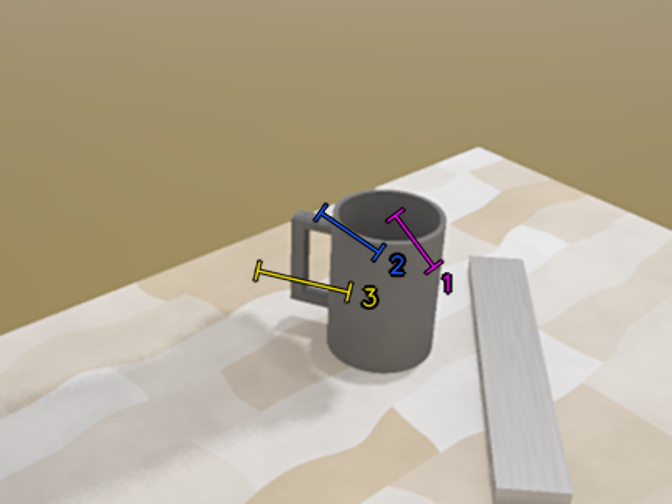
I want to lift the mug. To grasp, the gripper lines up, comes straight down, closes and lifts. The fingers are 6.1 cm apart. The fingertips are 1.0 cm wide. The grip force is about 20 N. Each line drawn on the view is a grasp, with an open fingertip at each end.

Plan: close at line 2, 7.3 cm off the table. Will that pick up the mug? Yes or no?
Yes
